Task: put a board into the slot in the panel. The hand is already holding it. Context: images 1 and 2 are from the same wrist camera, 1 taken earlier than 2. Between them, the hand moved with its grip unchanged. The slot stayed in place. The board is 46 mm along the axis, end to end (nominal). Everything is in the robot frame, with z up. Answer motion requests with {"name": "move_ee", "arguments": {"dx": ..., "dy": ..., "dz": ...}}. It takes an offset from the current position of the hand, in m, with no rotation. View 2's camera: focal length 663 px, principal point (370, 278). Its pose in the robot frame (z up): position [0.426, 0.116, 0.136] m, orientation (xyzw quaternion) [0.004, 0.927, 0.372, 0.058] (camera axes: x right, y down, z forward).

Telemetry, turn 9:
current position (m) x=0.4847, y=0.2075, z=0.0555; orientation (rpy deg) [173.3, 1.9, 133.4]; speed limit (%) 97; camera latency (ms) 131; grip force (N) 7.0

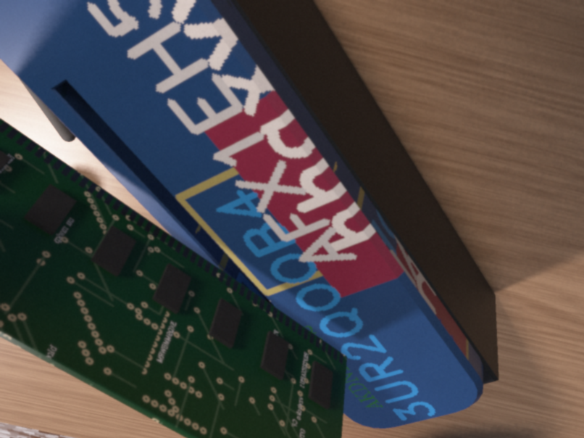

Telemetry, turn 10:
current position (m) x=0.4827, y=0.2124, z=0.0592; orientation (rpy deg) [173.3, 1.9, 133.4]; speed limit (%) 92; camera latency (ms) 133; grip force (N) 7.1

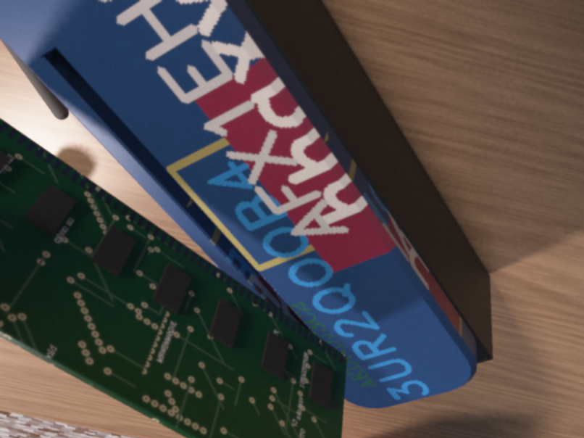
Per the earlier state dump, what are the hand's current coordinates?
x=0.4827, y=0.2124, z=0.0592
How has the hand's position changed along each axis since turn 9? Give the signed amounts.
x=-0.0020, y=0.0049, z=0.0037
